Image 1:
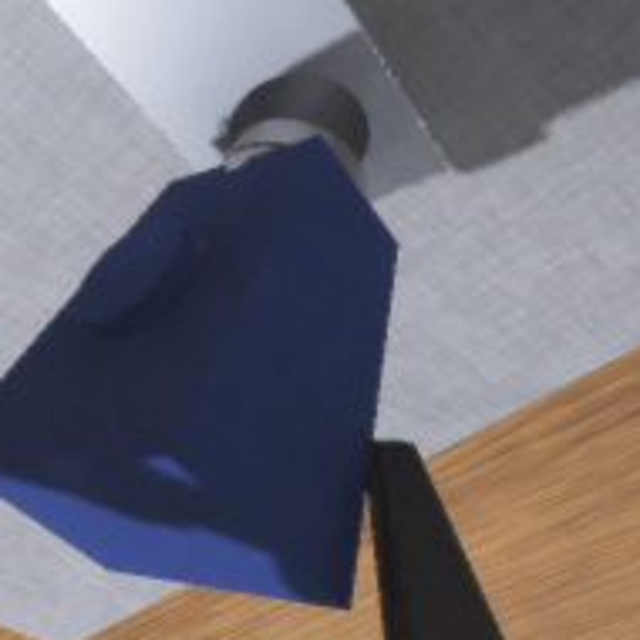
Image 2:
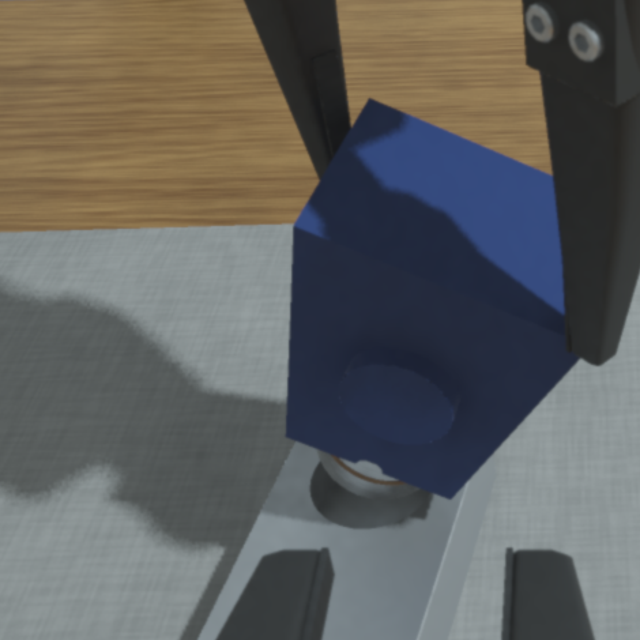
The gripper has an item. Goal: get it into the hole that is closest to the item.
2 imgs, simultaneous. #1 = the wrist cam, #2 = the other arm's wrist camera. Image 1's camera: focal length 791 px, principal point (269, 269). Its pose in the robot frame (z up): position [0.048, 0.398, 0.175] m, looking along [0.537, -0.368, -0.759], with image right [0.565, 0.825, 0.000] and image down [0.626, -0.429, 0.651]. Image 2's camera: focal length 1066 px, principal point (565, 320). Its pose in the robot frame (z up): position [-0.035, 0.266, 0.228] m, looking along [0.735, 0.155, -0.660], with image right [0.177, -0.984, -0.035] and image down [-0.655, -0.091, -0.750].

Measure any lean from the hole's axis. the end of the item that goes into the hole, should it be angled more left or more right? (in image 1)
left

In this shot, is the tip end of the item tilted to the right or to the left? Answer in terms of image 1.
It's tilted to the right.

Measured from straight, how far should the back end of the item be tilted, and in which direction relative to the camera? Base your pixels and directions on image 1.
11°, toward the camera

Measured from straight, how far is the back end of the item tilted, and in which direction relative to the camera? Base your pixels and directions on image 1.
11°, away from the camera

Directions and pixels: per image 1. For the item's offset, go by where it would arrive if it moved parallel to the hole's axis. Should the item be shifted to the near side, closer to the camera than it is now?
Yes

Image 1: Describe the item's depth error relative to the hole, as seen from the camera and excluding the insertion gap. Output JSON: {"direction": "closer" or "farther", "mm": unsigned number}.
{"direction": "farther", "mm": 2.9}

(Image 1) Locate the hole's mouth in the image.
(298, 138)

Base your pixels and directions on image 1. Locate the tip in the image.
(299, 172)

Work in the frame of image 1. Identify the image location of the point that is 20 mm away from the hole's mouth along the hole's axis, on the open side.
(301, 191)

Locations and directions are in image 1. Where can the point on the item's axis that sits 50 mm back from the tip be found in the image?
(210, 361)

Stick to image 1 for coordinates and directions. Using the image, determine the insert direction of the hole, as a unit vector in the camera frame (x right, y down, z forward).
[0.00, -0.65, 0.76]

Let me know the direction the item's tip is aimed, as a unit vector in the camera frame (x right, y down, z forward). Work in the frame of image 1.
[0.34, -0.75, 0.57]

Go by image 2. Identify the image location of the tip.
(377, 448)

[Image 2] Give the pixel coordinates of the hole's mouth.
(373, 478)

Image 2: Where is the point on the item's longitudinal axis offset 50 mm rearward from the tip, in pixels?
(430, 319)

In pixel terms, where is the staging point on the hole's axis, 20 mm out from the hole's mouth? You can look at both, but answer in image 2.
(360, 423)

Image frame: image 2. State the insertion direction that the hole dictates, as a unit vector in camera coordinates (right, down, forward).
[0.03, 0.75, 0.66]

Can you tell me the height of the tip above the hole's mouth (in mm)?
8.7 mm

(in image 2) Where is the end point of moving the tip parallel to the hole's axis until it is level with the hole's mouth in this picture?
(382, 471)

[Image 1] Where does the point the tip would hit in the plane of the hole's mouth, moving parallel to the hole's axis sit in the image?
(298, 150)

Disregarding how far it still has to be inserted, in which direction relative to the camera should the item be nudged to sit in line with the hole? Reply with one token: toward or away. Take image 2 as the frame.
toward
